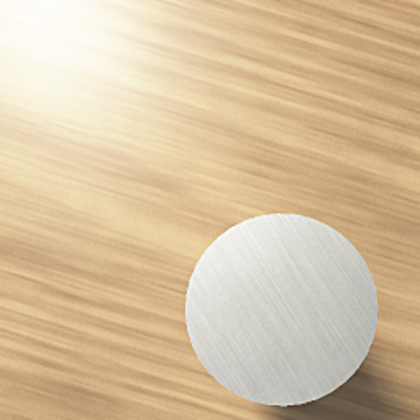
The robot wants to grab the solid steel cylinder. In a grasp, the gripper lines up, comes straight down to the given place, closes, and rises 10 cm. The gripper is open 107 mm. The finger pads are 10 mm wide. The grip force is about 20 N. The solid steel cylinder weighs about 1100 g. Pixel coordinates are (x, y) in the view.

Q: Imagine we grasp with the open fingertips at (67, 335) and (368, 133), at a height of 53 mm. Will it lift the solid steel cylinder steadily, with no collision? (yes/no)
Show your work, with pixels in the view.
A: Way in: clear.
Between the pads: nothing. They close 4 mm to the side of it.
Answer: no
